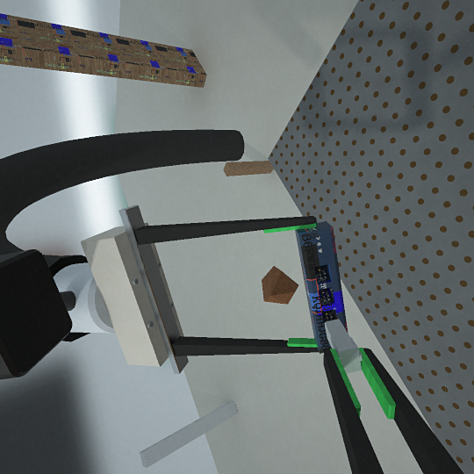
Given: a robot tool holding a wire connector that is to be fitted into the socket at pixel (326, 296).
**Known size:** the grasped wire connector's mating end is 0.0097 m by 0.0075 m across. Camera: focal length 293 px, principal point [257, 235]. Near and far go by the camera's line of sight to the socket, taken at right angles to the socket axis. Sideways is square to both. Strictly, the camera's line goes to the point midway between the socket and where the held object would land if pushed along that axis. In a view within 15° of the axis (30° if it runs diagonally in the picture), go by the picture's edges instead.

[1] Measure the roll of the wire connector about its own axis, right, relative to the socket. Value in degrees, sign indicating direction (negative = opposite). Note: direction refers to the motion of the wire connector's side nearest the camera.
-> -1.1
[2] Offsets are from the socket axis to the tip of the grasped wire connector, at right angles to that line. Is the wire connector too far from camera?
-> Yes
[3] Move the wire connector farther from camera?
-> No
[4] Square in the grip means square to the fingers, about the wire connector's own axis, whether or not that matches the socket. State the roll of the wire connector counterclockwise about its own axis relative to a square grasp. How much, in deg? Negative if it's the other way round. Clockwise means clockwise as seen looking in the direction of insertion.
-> 11.9
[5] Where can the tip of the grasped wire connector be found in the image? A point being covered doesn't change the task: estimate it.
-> [333, 328]
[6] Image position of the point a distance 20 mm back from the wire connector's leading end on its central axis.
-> [347, 356]
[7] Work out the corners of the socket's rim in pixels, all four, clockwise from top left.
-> [318, 289], [332, 286], [335, 303], [320, 306]
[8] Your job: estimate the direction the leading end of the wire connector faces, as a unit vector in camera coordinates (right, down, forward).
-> [-0.05, -0.26, 0.96]
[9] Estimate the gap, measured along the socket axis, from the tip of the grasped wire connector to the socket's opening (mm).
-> 24 mm
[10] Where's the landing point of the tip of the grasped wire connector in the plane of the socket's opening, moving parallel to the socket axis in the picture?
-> [321, 304]
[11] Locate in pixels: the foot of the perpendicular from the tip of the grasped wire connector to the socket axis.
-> [339, 320]
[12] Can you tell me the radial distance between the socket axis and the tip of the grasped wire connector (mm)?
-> 5 mm
